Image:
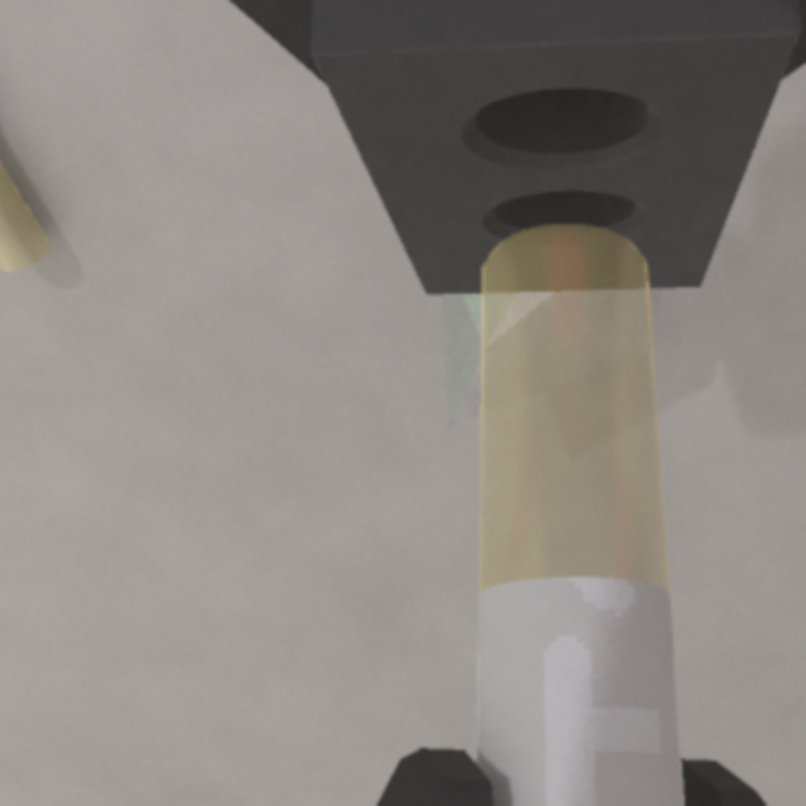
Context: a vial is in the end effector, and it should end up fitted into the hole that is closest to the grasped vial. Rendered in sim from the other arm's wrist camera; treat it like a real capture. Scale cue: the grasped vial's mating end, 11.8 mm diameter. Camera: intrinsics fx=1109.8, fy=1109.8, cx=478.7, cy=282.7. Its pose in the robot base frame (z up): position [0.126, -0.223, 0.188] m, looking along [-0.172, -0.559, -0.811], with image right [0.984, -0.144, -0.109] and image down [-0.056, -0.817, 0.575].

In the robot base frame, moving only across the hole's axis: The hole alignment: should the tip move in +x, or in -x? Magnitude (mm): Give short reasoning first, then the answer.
Move right ≈ 0.2 mm, along [1.00, -0.08, -0.06]
Move away from the camera ≈ 4.3 mm, along [-0.10, -0.78, -0.62]
x: 0.2 × 1.0 + 4.3 × -0.1 = -0.2 mm
=> -x, 0.2 mm
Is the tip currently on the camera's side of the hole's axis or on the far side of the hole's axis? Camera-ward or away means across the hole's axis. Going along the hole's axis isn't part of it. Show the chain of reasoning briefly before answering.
Tip at (564, 260), hole at (563, 133)
Gap along the axis ≈ 11.8 mm
Pushed straight in, it lands at (559, 110)
Its miss has a component of 23.2 px towards the camera
Scale that way ≈ 5.44 px/mm
Offset = 23.2 / 5.44 = 4.3 mm
=> Camera's side
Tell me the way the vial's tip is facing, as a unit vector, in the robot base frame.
[-0.02, 0.47, -0.88]
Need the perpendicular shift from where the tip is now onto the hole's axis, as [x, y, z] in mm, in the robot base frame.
[-0.2, -3.3, -2.7]
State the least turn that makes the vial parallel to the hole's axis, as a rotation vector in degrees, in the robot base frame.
[11, -1, -1]
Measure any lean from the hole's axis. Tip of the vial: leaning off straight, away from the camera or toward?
Away
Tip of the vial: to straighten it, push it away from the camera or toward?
Toward
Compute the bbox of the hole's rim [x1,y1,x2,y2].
[476, 95, 650, 166]
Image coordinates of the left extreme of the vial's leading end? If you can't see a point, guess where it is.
(490, 263)
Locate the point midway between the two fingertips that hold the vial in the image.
(591, 769)
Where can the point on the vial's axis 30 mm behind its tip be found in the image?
(576, 703)
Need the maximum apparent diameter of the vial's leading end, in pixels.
148 px
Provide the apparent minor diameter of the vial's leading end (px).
69 px
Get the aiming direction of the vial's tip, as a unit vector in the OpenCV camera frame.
[0.01, -0.89, 0.45]
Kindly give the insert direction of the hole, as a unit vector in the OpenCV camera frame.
[-0.01, -0.96, 0.28]
